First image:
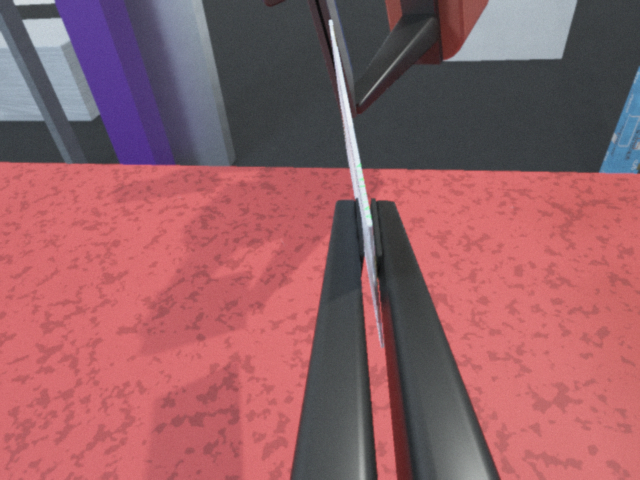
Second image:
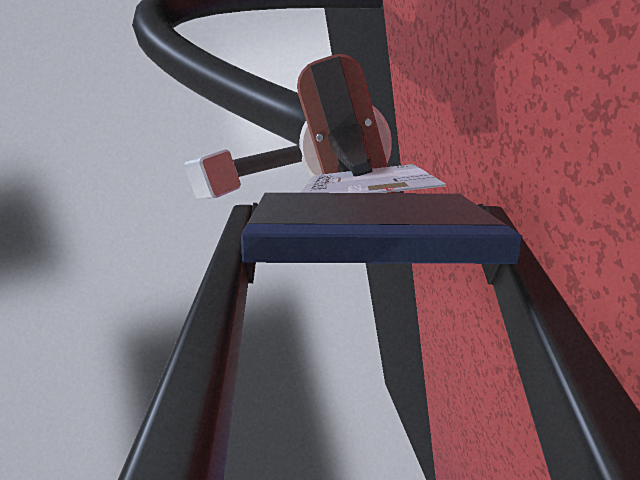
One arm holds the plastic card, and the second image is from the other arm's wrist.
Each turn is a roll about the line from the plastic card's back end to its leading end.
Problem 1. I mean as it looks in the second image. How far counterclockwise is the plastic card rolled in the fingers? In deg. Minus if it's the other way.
-10

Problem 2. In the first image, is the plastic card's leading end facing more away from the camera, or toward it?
Away

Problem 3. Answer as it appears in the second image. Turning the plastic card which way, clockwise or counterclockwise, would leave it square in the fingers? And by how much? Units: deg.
Counterclockwise, 10°
